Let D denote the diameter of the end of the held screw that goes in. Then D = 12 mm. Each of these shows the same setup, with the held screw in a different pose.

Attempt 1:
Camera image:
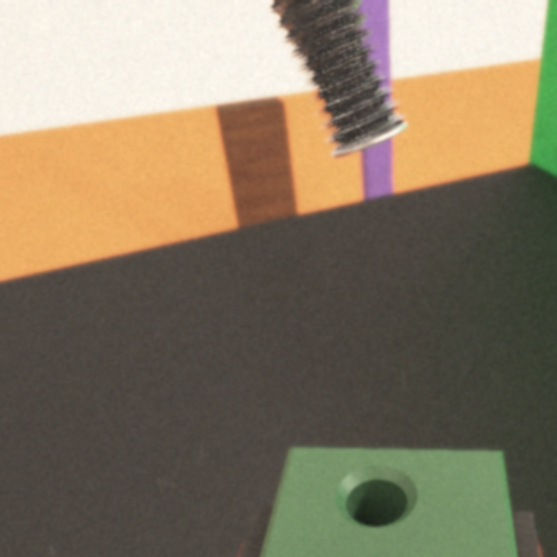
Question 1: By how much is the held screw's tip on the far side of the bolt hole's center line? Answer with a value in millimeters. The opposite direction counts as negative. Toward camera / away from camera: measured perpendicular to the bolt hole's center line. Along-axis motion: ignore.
3.2
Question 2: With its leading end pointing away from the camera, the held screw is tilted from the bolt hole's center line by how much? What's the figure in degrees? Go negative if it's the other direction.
-10

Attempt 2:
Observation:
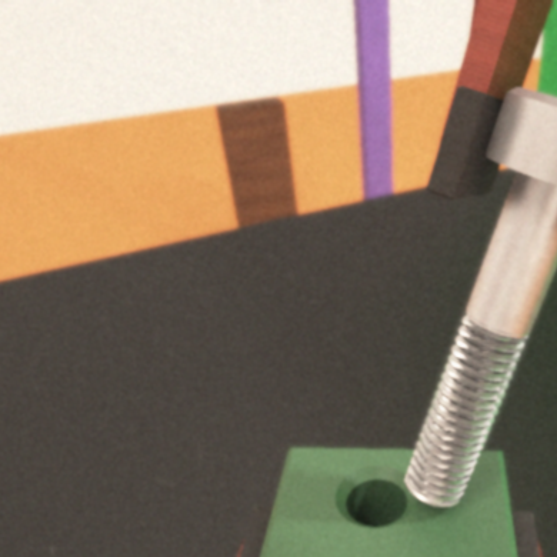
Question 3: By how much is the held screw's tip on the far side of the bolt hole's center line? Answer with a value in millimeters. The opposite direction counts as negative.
-0.9
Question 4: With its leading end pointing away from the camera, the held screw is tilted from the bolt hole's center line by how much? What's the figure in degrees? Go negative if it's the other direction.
-10

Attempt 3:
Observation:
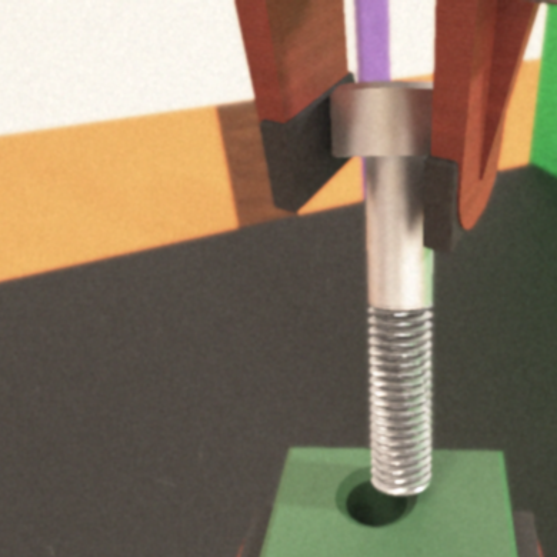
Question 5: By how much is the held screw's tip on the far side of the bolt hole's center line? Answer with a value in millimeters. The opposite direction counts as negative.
1.3
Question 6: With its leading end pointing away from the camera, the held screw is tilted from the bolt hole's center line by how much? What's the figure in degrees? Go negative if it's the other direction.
-17

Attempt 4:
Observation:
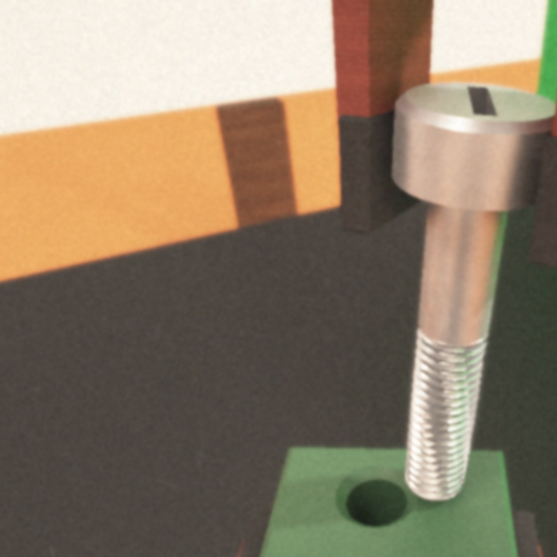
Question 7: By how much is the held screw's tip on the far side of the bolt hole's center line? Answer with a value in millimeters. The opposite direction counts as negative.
2.2
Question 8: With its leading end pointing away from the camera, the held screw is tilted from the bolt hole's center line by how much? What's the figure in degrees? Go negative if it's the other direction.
1
